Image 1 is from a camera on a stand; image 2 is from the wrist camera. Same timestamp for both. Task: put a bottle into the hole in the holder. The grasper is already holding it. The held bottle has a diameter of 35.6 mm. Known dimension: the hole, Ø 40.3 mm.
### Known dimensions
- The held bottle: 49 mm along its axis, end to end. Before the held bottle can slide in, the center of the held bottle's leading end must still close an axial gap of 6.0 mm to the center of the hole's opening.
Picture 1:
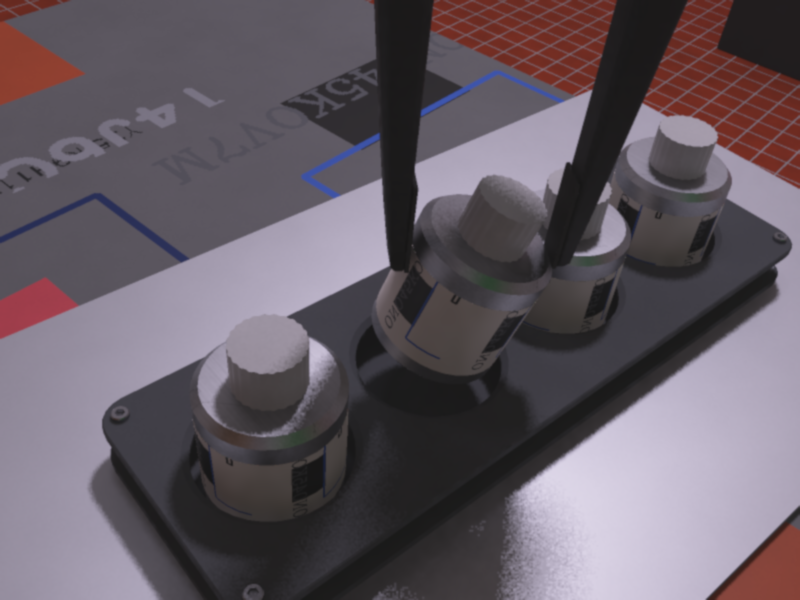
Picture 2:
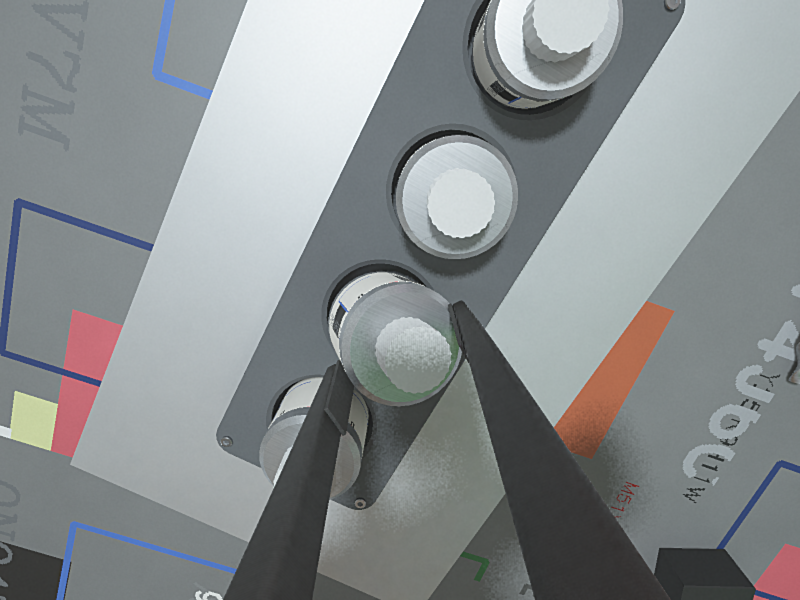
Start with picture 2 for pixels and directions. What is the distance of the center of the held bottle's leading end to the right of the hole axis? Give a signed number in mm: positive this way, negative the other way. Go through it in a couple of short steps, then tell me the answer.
Leading end at (378, 321), hole at (381, 318)
Gap along the axis ≈ 6.0 mm
Pushed straight in, it lands at (379, 315)
Its miss has a component of 2.2 px to the left
Scale that way ≈ 2.75 px/mm
Offset = 2.2 / 2.75 = 0.8 mm
Answer: -0.8
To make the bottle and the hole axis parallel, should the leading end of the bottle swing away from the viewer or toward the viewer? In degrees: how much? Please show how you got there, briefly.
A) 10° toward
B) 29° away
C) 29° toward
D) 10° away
Leading end at (378, 321)
30 mm back along its center line: (399, 342)
If it were straight, that would be at (371, 355)
The difference has a component of 17.2 px toward the viewer
At about 3.16 px/mm, that's 17.2 / 3.16 = 5.4 mm
Its tail end leans asin(5.4 / 30) = 10° that way, so its leading end points away from the viewer
Answer: A
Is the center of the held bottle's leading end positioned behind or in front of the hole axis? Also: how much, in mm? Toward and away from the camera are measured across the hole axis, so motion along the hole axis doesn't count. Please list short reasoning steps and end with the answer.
Picture 2: leading end at (378, 321), hole at (381, 318)
Picture 1: leading end at (430, 337), hole at (429, 355)
Let g be the gap along the axis, d the offset away from picture 2's camera, and s the offset to the right in picture 2
s ≈ -0.8 mm
In picture 2 it looks 1.2 mm out along the axis: 0.34 g + 0.94 d + 0.01 s = 1.2
In picture 1 it looks 5.0 mm out along the axis: 0.69 g - 0.65 d - 0.32 s = 5.0
Solving: g = 6.0 mm, d = -0.9 mm
Answer: in front, 0.9 mm
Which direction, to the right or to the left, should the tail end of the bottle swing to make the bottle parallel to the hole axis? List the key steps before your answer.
Leading end at (378, 321)
30 mm back along its center line: (399, 342)
If it were straight, that would be at (371, 355)
The difference has a component of 25.5 px to the right
At about 3.42 px/mm, that's 25.5 / 3.42 = 7.5 mm
Its tail end leans asin(7.5 / 30) = 14° that way, so its leading end points to the left
Answer: left
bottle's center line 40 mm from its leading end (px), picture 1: (496, 227)
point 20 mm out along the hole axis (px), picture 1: (436, 302)
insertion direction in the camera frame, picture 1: [-0.07, 0.73, 0.68]
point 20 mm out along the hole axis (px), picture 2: (377, 338)
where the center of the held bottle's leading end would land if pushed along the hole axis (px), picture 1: (428, 352)
